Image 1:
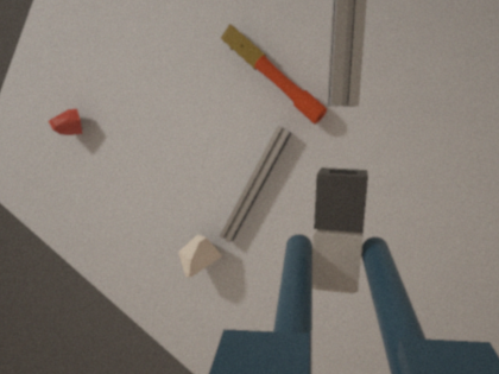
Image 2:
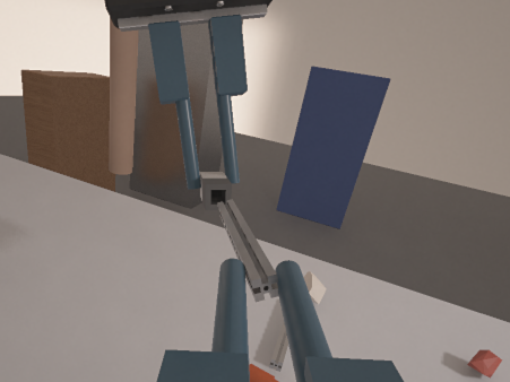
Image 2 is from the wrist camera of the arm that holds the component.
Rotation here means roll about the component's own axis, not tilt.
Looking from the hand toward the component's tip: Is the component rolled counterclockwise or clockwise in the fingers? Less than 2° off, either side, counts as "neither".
counterclockwise
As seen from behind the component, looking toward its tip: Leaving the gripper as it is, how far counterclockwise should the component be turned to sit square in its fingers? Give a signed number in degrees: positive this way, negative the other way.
-13
